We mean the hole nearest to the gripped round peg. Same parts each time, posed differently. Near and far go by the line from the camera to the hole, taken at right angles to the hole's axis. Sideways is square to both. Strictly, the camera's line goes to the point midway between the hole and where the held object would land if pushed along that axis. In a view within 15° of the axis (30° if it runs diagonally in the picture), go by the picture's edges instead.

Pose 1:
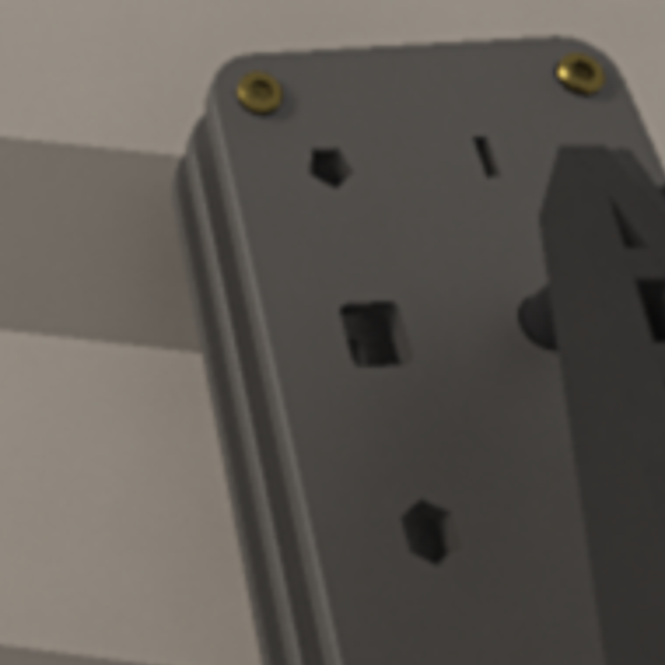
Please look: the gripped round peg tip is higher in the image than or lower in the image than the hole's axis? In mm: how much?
0.1 mm lower

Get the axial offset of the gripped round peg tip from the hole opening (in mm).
0.4

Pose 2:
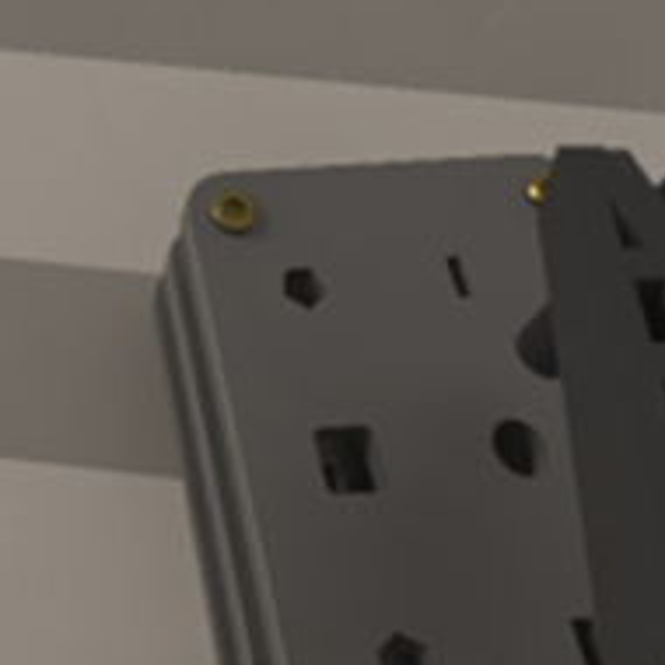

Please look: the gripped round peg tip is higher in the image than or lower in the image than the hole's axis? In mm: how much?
5.9 mm higher

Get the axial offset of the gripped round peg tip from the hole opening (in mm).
9.6

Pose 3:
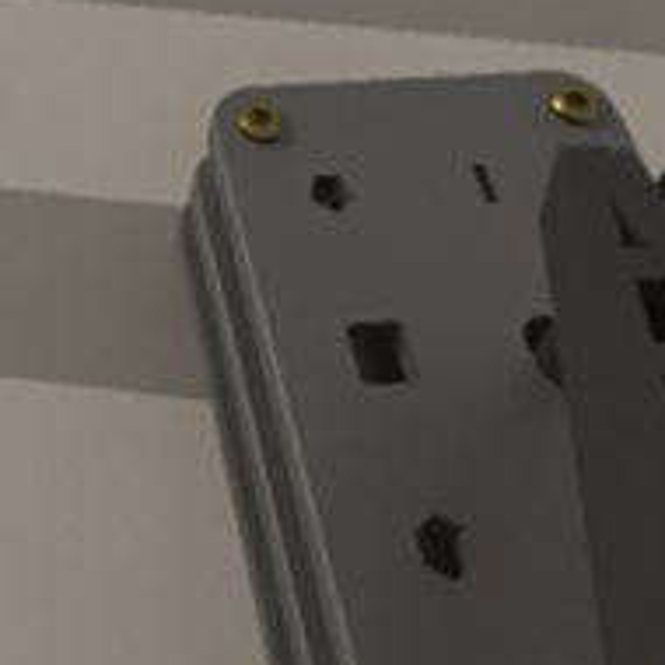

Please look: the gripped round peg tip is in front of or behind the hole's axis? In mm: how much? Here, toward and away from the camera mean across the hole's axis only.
2.9 mm in front

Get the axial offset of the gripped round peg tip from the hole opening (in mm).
2.5

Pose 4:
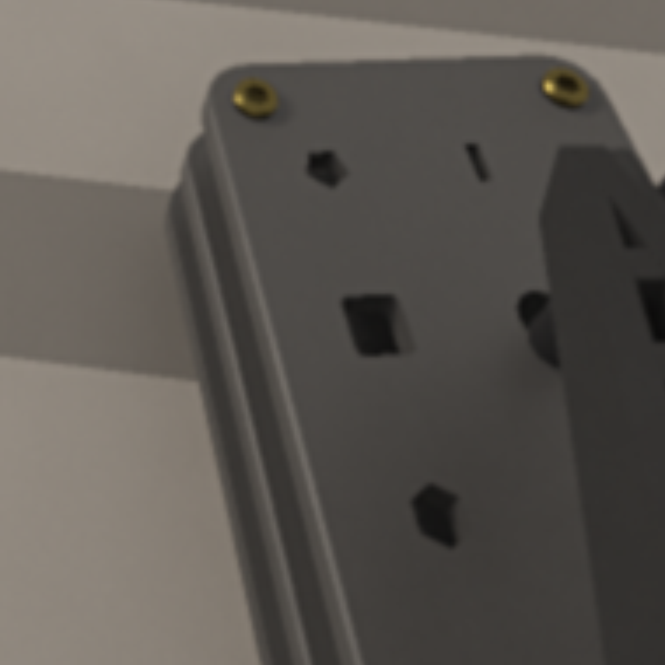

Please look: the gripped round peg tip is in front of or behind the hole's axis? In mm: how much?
2.1 mm in front

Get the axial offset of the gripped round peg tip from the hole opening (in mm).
0.5

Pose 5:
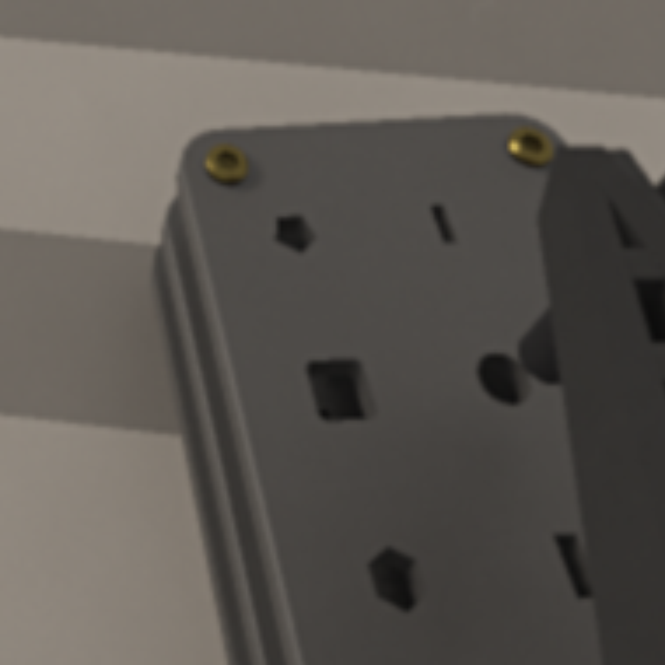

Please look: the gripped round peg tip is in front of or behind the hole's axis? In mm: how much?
1.6 mm in front

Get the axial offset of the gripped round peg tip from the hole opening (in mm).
10.3
